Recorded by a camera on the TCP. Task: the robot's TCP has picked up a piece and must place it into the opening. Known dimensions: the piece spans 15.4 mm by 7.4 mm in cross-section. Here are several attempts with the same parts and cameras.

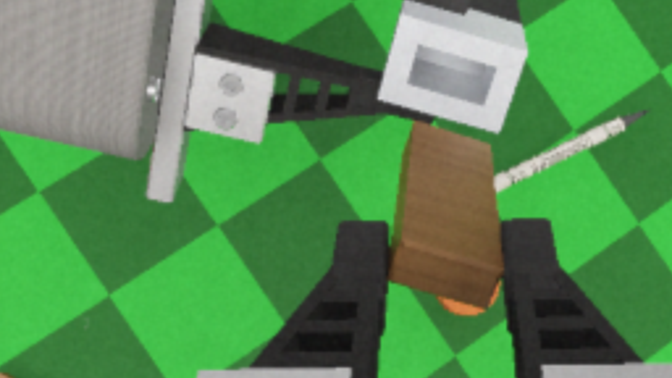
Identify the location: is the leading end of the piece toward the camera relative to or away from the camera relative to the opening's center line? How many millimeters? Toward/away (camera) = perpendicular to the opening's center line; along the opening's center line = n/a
away, 7.6 mm
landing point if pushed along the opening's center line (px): [448, 109]
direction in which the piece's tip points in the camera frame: [0.00, -0.45, 0.89]

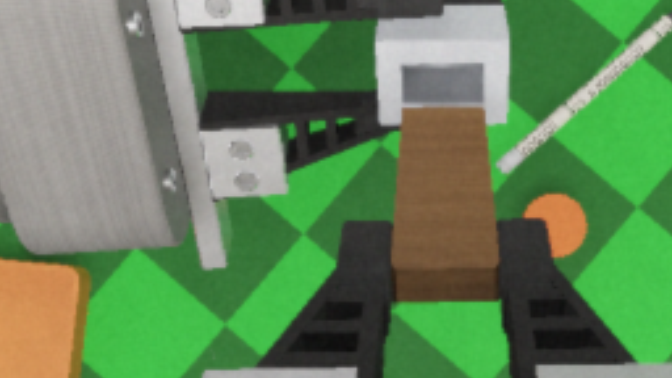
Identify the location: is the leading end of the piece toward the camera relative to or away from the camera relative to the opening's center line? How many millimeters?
0.0 mm
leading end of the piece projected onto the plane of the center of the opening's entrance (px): [443, 83]
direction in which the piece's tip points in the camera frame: [-0.01, -0.57, 0.82]

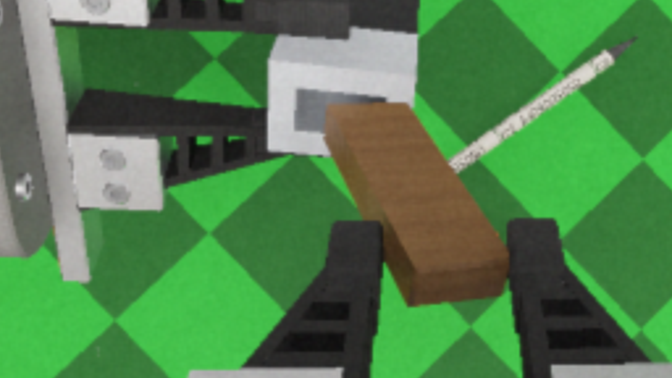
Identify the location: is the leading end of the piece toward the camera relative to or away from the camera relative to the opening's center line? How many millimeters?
toward, 1.3 mm
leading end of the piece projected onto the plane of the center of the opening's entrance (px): [365, 112]
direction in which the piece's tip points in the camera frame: [-0.36, -0.57, 0.74]

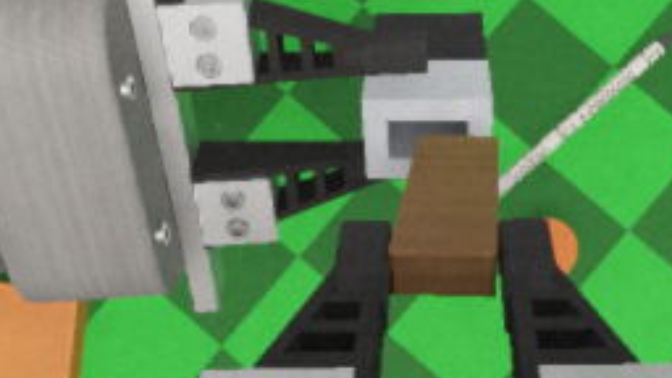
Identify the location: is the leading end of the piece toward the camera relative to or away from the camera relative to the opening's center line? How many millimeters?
toward, 5.9 mm
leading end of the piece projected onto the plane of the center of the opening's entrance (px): [457, 114]
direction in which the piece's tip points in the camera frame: [0.05, -0.43, 0.90]

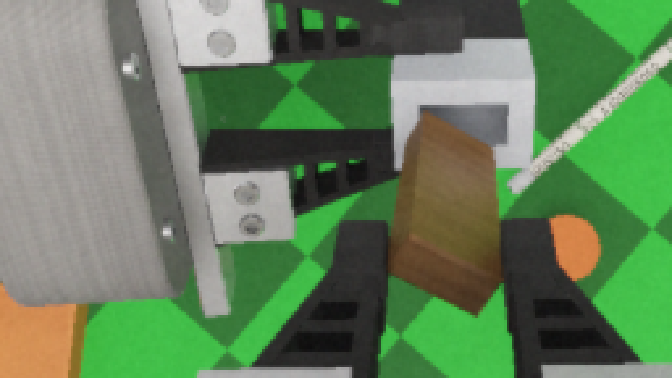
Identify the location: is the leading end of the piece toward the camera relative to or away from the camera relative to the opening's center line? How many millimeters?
away, 3.2 mm
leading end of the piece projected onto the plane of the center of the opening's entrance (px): [450, 141]
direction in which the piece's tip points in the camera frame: [0.02, -0.47, 0.88]

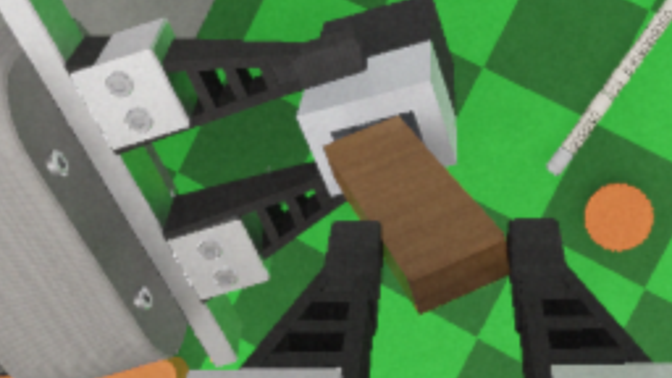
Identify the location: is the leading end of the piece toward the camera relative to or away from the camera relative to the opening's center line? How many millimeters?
toward, 1.9 mm
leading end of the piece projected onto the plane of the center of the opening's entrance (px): [367, 130]
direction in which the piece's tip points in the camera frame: [-0.37, -0.45, 0.81]

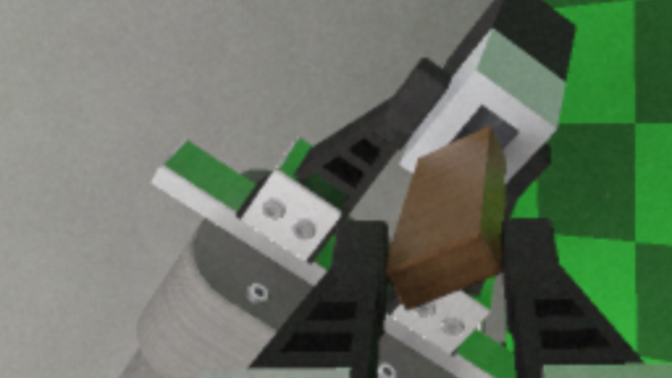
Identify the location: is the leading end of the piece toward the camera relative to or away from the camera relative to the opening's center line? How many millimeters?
away, 1.9 mm
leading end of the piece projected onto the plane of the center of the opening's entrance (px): [464, 152]
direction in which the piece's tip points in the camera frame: [0.07, -0.40, 0.91]

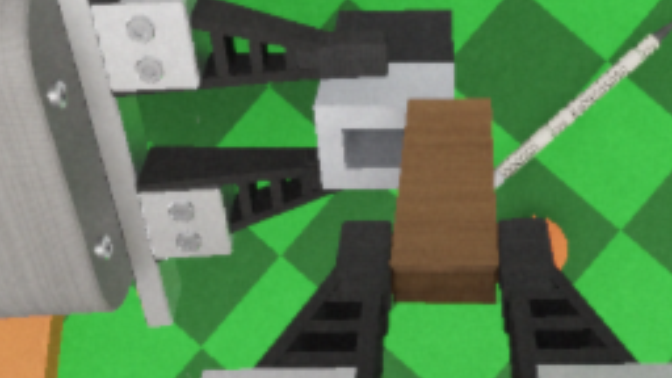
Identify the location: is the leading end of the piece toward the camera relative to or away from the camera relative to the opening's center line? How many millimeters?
toward, 10.2 mm
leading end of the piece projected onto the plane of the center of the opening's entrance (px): [449, 106]
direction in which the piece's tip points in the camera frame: [0.01, -0.61, 0.79]
